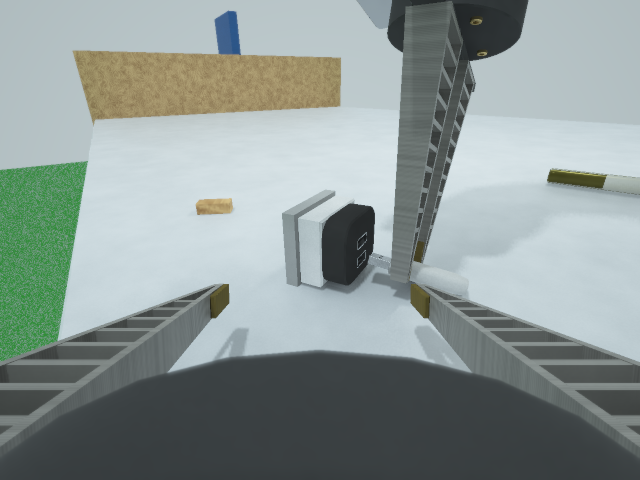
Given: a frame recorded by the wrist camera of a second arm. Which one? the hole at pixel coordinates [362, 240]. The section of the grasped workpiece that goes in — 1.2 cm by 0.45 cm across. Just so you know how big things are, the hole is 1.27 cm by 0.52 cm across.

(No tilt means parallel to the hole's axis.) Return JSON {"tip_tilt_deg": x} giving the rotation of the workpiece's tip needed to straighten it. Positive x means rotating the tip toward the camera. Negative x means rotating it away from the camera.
{"tip_tilt_deg": -9}
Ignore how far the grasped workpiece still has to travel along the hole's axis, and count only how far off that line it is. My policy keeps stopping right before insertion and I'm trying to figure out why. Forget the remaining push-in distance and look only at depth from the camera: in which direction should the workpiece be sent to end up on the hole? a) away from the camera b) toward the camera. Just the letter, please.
b
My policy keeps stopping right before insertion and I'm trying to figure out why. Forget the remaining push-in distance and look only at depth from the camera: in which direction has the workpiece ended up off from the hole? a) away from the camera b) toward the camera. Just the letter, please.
a
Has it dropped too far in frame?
Yes
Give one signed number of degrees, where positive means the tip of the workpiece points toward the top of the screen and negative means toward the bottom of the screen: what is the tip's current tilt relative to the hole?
5
